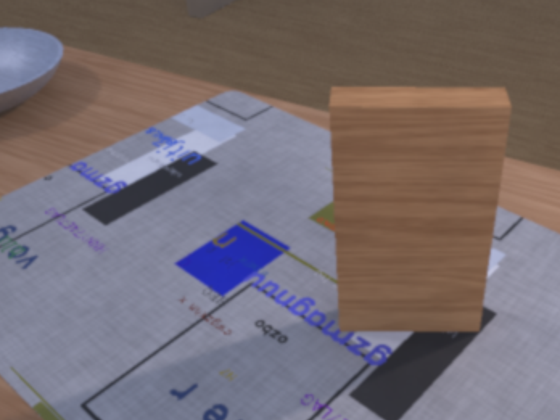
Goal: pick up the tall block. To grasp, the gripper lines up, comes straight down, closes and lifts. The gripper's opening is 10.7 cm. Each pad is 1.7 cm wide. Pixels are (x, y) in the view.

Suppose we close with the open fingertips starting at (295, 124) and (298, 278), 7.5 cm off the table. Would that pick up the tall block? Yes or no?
No
